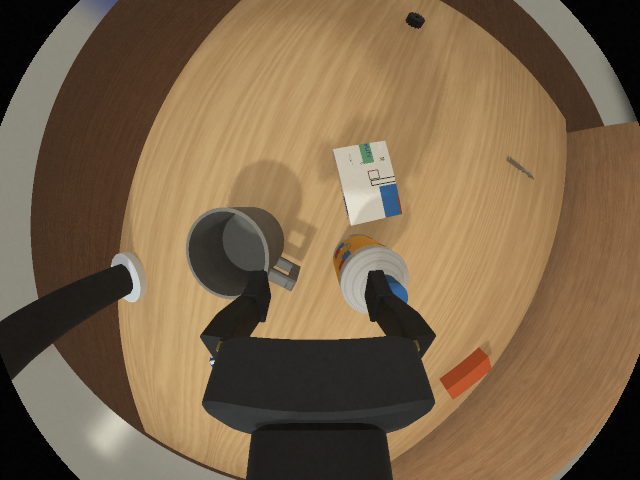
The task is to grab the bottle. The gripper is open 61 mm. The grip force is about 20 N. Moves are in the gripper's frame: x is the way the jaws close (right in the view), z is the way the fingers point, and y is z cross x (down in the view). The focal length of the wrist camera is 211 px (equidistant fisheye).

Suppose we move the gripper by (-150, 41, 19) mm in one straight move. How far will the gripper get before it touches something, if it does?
All the way

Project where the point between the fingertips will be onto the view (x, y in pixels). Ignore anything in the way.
(165, 296)

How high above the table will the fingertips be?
106 mm

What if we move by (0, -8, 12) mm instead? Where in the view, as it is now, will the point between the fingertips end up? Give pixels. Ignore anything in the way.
(317, 263)

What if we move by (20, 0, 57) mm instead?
(340, 240)
